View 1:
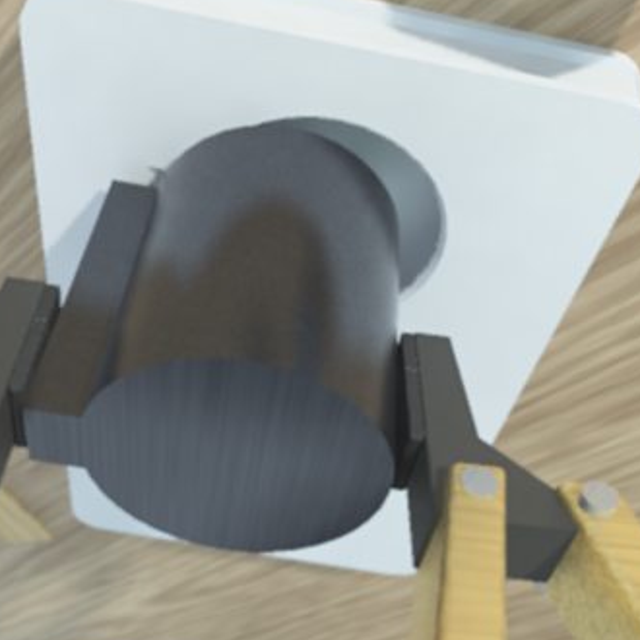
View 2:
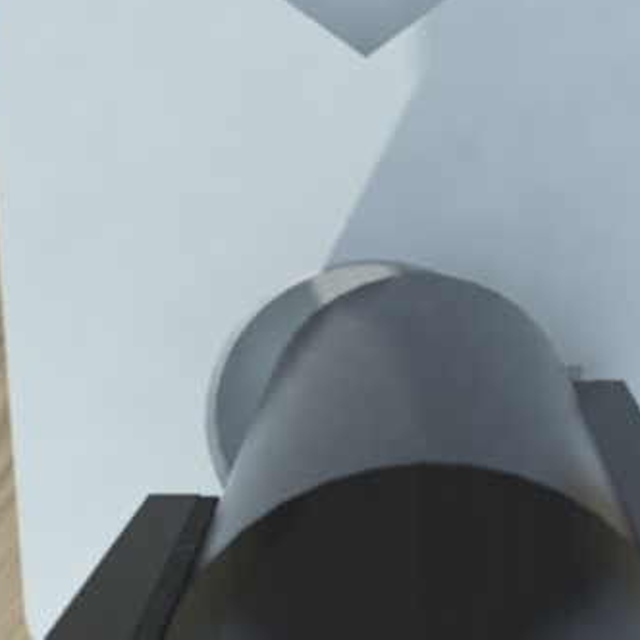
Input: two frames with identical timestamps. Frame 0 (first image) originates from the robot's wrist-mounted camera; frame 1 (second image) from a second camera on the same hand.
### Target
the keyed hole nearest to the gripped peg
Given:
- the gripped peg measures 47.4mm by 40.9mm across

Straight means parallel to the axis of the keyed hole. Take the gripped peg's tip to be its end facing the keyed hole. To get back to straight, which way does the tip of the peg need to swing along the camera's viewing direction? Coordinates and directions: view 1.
Toward the camera

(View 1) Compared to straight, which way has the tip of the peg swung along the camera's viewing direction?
Away from the camera

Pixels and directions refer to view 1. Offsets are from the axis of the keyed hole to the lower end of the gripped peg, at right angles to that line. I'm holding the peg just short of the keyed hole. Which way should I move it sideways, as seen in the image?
Right.

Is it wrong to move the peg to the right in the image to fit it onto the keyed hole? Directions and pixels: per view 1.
No
